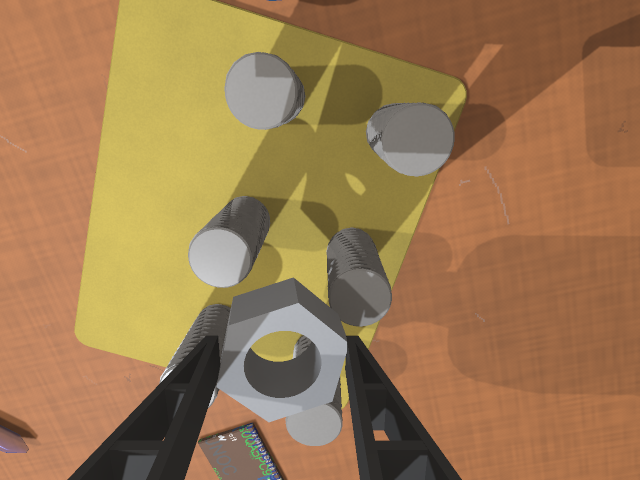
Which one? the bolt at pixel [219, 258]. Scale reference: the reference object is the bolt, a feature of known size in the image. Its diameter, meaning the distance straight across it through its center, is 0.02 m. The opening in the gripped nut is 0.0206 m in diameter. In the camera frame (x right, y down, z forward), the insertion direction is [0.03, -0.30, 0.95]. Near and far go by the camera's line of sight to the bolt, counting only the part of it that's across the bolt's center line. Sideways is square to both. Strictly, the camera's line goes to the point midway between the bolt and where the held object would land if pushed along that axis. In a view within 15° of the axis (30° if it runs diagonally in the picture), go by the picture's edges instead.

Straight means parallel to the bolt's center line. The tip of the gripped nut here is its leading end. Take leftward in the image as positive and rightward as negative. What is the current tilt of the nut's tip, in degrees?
8°
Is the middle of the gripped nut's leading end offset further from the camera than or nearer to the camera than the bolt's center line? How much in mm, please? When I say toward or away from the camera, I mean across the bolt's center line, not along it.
14 mm further
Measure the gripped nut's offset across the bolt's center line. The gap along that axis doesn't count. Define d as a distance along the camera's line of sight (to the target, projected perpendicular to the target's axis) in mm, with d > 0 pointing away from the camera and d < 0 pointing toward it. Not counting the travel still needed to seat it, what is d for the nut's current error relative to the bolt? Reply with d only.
14
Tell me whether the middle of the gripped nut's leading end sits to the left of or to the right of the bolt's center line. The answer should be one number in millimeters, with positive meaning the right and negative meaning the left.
25
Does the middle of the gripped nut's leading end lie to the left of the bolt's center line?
no
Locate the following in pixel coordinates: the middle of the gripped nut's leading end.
[280, 332]
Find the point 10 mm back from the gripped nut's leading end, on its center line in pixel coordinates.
[281, 350]
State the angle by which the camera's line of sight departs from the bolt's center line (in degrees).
25
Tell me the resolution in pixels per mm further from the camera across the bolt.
3.1
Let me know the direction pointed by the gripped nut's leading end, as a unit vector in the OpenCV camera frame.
[-0.11, -0.29, 0.95]
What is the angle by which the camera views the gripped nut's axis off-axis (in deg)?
30
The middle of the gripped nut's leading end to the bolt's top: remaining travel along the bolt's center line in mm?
3 mm
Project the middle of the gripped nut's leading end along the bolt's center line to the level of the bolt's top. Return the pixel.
[281, 327]
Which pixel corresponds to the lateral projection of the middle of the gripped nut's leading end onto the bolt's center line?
[217, 262]
